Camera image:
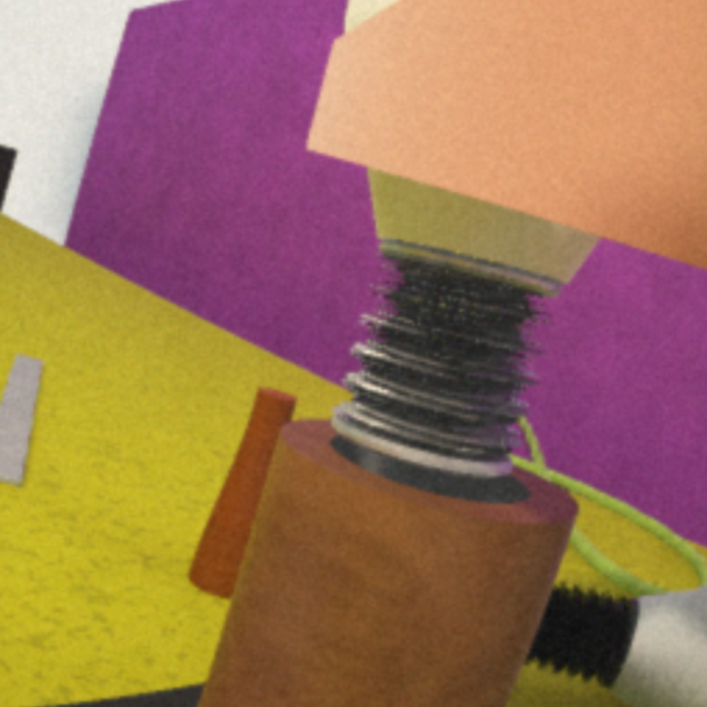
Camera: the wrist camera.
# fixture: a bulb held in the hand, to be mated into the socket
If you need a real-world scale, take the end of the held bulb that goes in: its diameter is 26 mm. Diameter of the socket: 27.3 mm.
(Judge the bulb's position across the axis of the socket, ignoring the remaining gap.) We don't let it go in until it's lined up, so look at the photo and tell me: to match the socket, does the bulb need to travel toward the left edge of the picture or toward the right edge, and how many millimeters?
Toward the right edge, 2 mm
